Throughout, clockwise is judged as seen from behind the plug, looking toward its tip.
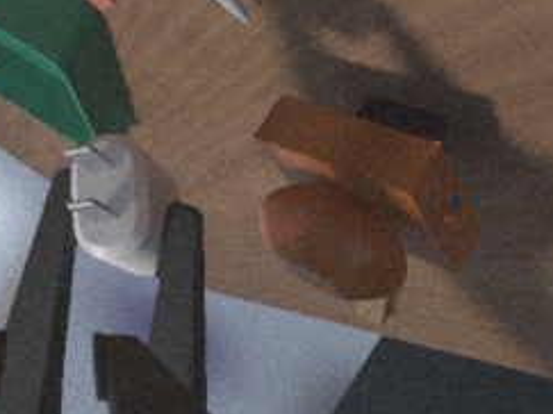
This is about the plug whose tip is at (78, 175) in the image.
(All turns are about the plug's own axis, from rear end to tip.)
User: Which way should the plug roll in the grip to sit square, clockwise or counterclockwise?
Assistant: counterclockwise
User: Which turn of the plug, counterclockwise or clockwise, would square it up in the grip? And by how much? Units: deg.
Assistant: counterclockwise, 26.1°
